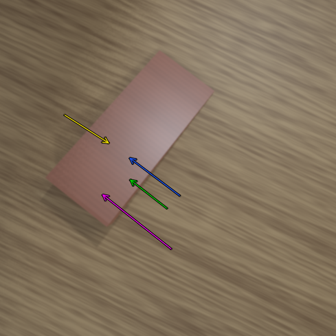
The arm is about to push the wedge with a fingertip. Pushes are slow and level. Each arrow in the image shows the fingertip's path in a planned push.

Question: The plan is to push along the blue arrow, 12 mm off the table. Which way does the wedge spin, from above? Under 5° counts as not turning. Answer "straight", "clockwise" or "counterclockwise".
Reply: straight
